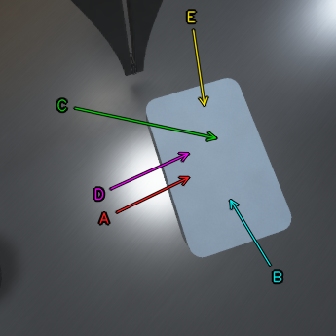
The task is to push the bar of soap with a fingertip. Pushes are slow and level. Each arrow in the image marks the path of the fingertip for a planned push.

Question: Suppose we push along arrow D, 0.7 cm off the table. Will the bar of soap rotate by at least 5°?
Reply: Yes.
